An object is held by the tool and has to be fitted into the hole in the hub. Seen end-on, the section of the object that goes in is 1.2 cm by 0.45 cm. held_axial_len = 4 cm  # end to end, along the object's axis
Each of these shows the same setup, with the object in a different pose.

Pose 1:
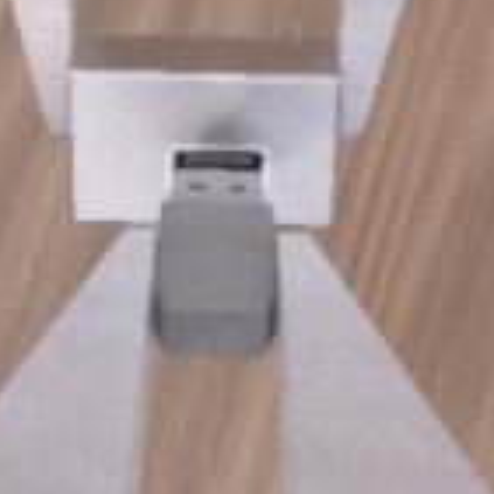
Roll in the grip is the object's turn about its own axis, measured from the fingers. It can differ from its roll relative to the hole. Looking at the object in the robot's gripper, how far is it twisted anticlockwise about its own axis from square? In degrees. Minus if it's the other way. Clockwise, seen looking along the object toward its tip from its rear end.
0
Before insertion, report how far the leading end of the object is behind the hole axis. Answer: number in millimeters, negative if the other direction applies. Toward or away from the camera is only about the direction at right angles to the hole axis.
0.0
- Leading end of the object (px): (217, 185)
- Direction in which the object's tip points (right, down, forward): [-0.01, -0.43, 0.90]
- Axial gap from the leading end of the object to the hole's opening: 6.0 mm

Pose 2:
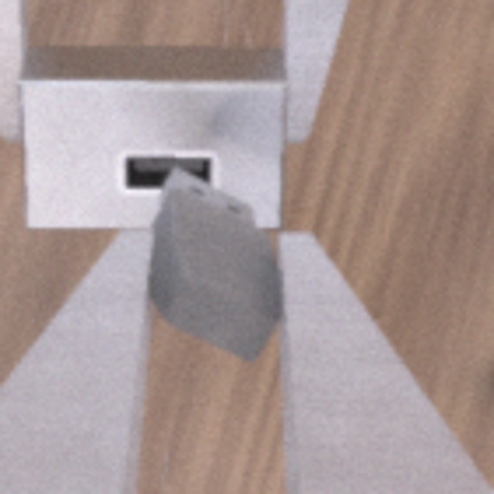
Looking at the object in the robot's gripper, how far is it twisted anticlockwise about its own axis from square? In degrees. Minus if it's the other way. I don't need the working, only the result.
-27
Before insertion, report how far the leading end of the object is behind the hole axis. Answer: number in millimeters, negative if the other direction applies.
-0.6
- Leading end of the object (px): (205, 200)
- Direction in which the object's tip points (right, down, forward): [-0.06, -0.35, 0.94]
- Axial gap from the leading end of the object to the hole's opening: 10.6 mm

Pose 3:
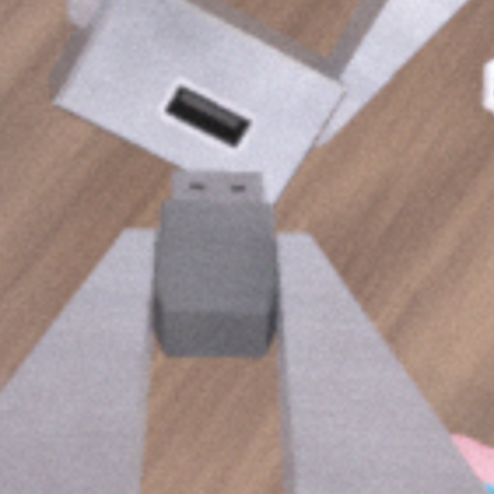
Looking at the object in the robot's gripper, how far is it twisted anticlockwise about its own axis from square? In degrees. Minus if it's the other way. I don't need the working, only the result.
0
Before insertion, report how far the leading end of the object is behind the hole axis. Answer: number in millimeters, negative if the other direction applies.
1.7
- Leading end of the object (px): (217, 185)
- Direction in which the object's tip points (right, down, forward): [-0.01, -0.43, 0.90]
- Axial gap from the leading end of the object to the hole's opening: 21.0 mm

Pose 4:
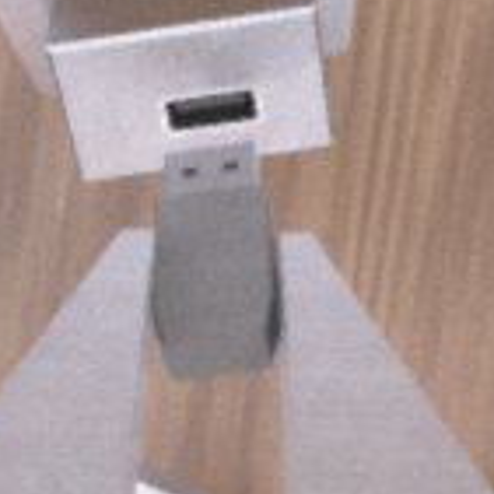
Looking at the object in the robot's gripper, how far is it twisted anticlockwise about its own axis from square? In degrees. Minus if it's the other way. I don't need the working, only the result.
10
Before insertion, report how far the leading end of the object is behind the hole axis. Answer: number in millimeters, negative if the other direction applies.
0.1
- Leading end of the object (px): (212, 159)
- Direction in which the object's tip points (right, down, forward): [-0.03, -0.58, 0.81]
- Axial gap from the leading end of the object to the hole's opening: 12.3 mm

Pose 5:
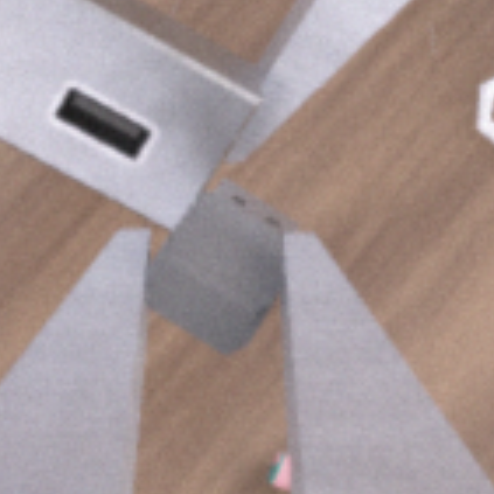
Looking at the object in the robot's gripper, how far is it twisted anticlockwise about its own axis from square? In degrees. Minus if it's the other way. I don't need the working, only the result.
-29
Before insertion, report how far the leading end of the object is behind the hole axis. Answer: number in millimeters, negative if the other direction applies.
12.3
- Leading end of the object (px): (254, 214)
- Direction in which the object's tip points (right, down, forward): [0.16, -0.27, 0.95]
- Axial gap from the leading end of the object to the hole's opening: 1.5 mm

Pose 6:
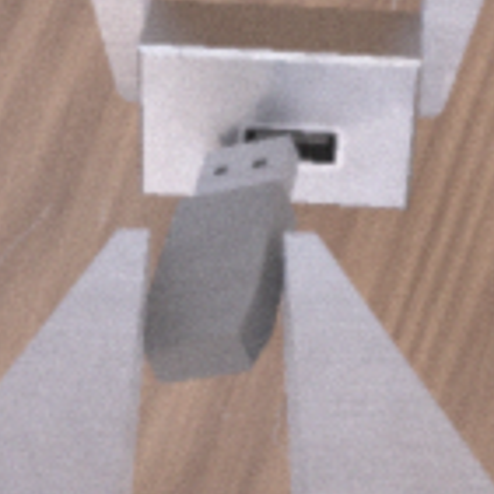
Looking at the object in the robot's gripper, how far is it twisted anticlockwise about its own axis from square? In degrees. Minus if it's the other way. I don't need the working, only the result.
21
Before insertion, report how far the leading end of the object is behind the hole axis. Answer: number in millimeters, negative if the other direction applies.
0.6
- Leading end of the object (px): (252, 156)
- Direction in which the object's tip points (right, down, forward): [0.16, -0.60, 0.79]
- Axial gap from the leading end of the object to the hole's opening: 3.0 mm

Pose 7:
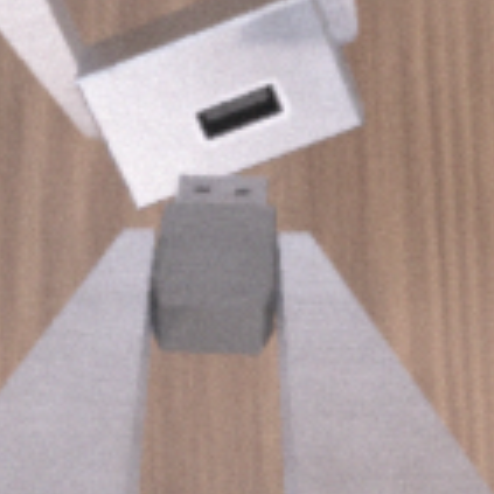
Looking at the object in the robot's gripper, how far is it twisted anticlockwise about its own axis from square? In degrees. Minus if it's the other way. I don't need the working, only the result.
0
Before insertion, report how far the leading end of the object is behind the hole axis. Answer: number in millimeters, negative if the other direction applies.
2.2
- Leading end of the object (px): (223, 190)
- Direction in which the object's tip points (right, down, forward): [0.02, -0.40, 0.91]
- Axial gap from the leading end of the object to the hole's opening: 22.7 mm

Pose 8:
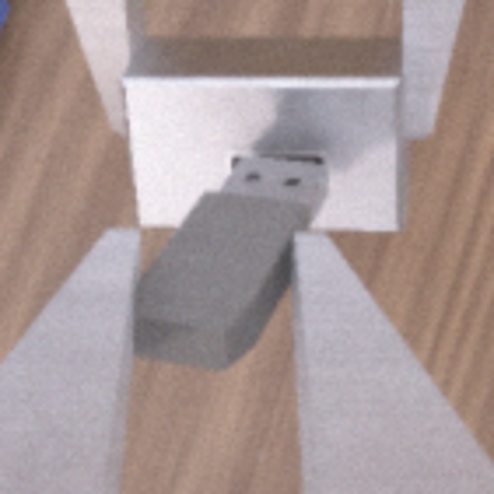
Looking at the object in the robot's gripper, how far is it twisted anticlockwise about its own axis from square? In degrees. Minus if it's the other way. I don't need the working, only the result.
4
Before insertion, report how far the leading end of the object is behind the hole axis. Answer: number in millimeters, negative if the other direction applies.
-1.5
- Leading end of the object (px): (286, 174)
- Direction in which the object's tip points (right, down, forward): [0.32, -0.50, 0.81]
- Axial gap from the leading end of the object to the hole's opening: 2.5 mm
